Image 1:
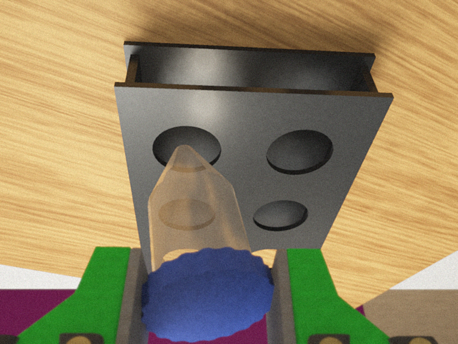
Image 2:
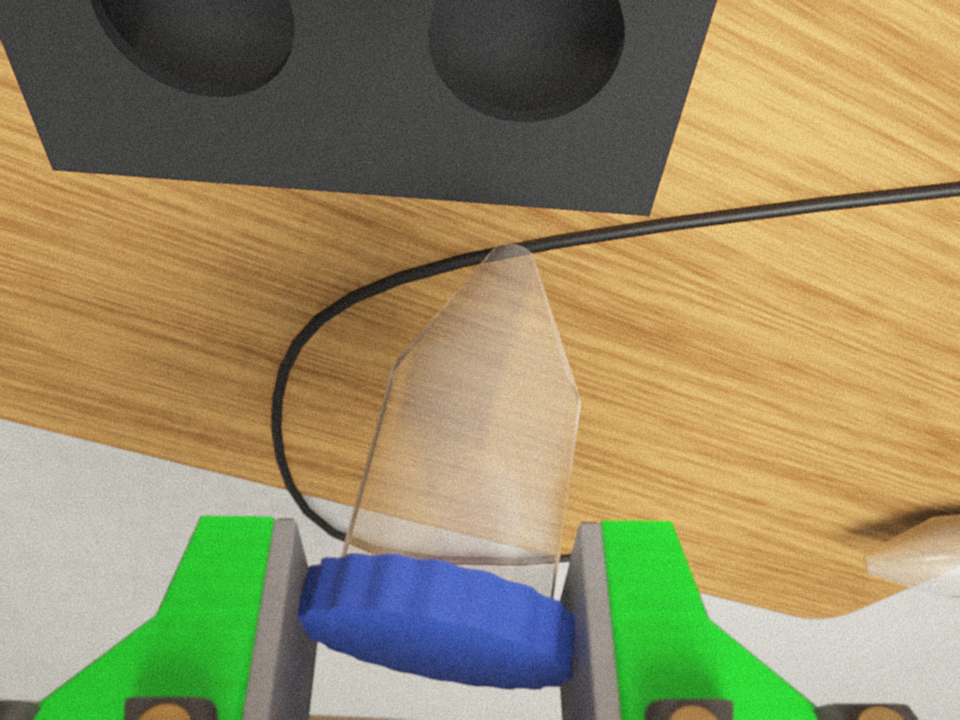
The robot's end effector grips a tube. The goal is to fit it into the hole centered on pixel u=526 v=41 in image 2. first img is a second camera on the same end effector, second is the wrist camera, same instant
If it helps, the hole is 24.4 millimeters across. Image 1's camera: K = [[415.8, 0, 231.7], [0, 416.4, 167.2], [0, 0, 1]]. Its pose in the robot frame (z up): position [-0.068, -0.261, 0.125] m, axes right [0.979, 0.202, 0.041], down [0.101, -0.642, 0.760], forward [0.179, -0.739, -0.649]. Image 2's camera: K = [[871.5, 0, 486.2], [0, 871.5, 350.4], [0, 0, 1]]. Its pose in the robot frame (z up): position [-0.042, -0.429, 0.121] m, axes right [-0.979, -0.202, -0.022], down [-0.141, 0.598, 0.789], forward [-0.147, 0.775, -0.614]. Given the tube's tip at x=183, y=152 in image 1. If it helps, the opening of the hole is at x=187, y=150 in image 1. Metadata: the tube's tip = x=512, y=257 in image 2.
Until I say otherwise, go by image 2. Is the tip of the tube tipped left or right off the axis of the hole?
Right
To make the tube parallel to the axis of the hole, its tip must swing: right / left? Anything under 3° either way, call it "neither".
Left
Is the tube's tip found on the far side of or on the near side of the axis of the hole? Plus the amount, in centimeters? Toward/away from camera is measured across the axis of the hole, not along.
1.92 cm to the far side
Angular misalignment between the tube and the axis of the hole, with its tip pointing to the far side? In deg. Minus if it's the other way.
-6
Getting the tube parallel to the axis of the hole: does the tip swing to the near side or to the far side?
Far side
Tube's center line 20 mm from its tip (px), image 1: x=192, y=202
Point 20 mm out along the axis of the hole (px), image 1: x=185, y=196
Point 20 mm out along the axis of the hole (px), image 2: x=527, y=145
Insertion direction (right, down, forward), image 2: [0.02, -0.79, 0.61]
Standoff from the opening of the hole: 1.85 cm
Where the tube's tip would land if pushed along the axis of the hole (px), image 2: x=513, y=163
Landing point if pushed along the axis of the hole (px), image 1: x=185, y=109
